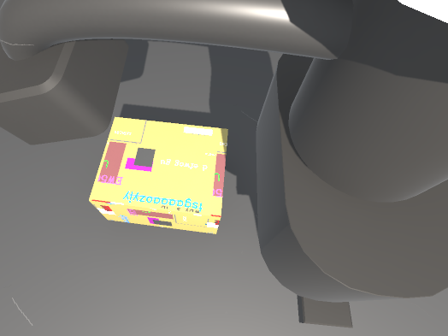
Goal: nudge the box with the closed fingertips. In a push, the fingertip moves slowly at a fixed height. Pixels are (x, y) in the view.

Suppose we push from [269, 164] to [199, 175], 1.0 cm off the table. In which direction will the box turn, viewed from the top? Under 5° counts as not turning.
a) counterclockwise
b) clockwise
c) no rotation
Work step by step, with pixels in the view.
In the view, it goes mostly left.
The center of mass is at [165, 175]. Projected to the push's height, it's at [167, 182].
The push's line passes through the center of mass.
Pushing left, through the center of mass, slides it with almost no turn.
Answer: c
